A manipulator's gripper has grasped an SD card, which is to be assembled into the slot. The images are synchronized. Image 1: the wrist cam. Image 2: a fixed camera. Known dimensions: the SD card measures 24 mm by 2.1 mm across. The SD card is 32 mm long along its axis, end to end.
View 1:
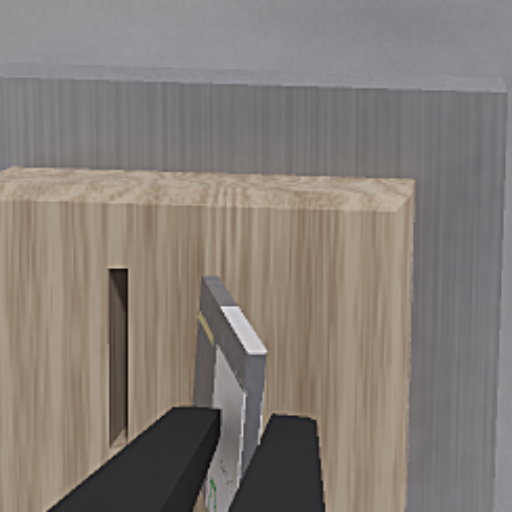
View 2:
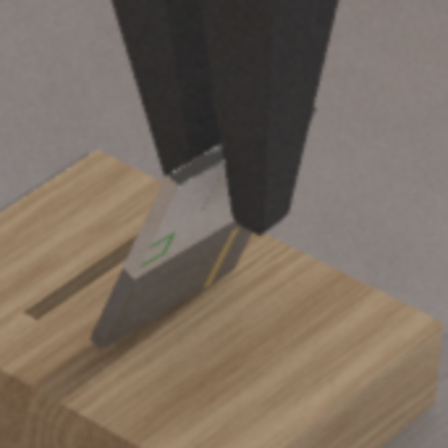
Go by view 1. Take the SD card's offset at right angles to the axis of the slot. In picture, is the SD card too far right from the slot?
Yes
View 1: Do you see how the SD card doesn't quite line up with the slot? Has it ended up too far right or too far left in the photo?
It's ended up too far right.
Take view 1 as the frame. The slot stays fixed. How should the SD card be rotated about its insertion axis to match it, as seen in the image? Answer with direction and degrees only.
counterclockwise 3.7 degrees
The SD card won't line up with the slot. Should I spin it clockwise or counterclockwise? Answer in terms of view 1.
Spin it 3.7° counterclockwise.
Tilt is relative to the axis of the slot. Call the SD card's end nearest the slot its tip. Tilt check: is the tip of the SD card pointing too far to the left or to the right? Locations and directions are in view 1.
left
